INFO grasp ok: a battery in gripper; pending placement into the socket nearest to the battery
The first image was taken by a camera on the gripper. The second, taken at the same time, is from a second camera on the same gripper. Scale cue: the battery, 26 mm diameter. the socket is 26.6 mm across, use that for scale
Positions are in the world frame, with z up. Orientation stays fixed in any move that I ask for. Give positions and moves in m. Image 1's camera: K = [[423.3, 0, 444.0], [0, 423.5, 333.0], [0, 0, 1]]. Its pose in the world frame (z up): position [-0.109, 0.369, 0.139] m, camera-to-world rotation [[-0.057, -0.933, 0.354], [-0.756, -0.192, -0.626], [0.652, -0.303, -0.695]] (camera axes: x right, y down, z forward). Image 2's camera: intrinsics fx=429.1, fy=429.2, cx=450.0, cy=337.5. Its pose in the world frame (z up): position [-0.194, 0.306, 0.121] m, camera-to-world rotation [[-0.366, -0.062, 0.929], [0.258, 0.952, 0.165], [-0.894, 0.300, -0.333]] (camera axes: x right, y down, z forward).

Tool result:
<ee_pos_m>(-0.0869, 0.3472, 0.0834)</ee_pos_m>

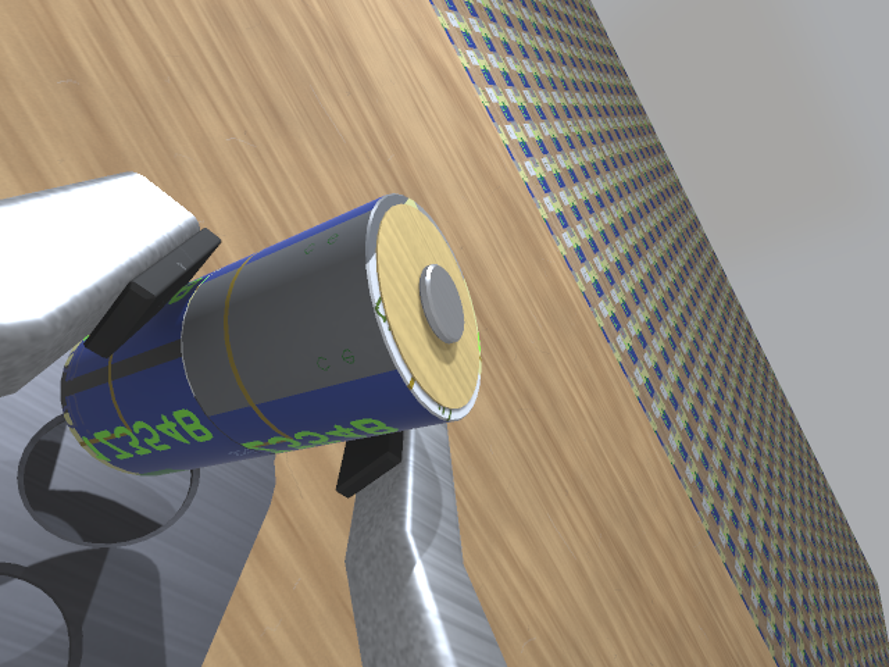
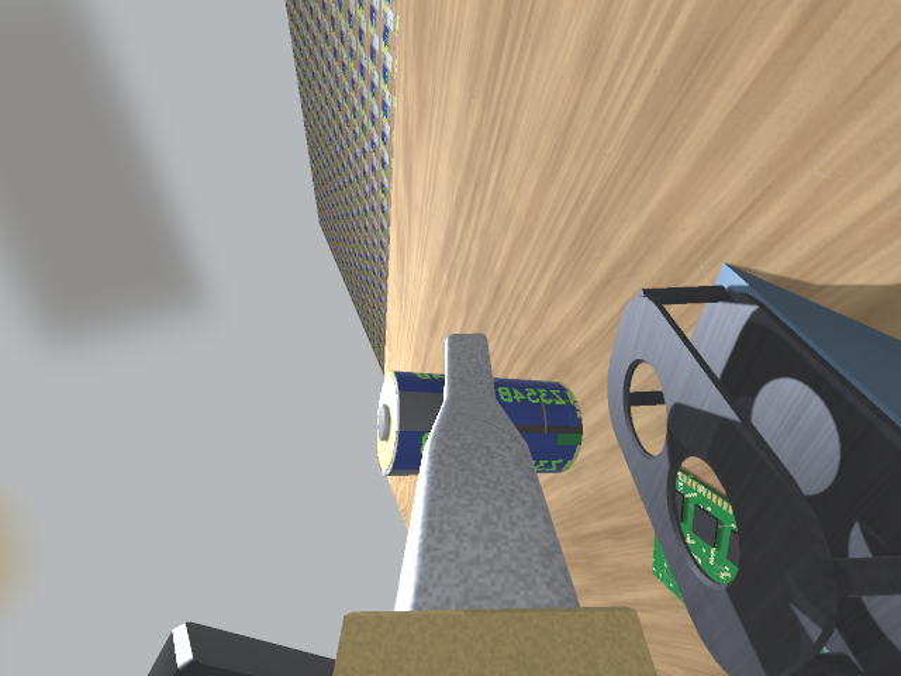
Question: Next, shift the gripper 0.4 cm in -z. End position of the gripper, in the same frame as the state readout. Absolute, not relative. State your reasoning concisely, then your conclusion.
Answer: Now at (-0.0869, 0.3472, 0.0834)
Move by (0.0000, 0.0000, -0.0040)
x: -0.0869 + 0.0000 = -0.0869
y: 0.3472 + 0.0000 = 0.3472
z: 0.0834 - 0.0040 = 0.0794
=> (-0.0869, 0.3472, 0.0794)

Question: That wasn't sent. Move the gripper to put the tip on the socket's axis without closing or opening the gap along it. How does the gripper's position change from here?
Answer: (-0.0007, -0.0044, -0.0008)
